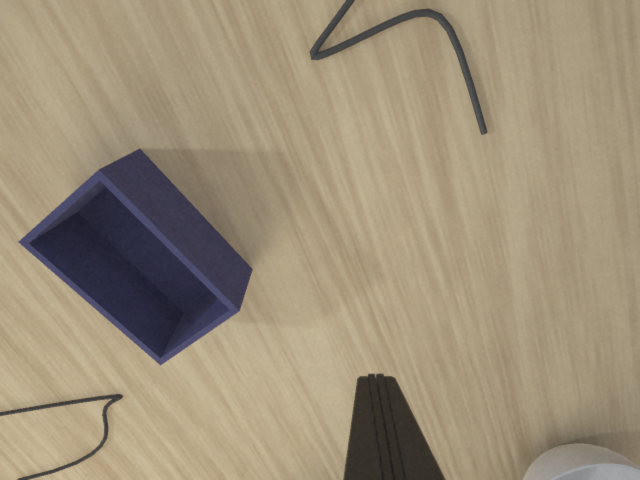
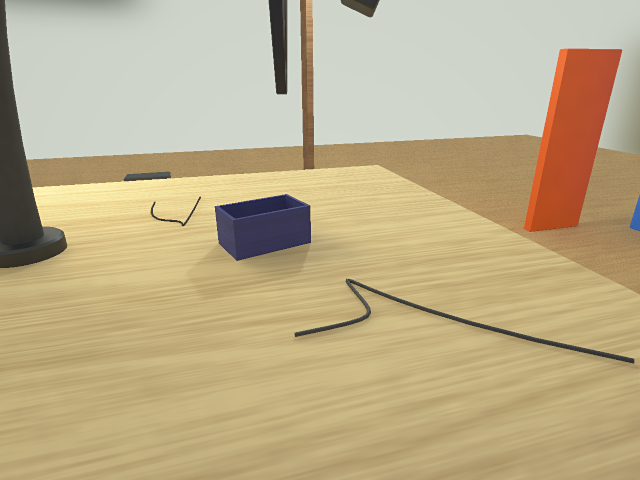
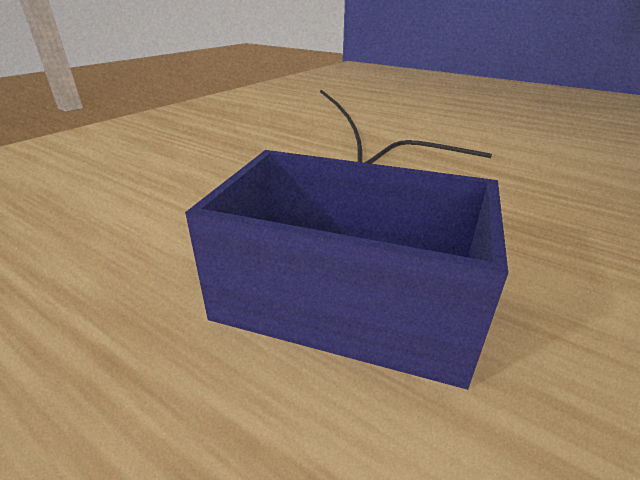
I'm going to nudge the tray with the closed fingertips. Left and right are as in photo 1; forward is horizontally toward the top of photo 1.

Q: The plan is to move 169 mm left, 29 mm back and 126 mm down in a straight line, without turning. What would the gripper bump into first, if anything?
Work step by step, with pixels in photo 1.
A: Path of the gripper's tip: [374, 389] to [6, 252]
Height above the table: 192 mm to 67 mm
Nothing is in the way.
Answer: Nothing
